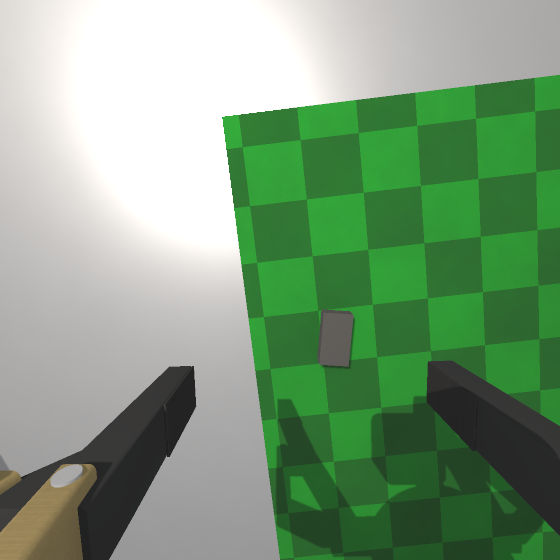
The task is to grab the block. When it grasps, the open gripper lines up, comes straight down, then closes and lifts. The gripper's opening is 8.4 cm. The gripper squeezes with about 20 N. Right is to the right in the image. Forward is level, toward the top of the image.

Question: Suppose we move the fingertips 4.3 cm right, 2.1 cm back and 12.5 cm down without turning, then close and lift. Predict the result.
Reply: It's held firmly, and lifts cleanly.

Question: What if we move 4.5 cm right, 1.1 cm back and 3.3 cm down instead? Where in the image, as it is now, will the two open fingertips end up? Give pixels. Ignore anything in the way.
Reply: [309, 374] and [484, 371]

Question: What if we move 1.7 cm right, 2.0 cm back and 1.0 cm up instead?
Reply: [240, 457] and [490, 452]
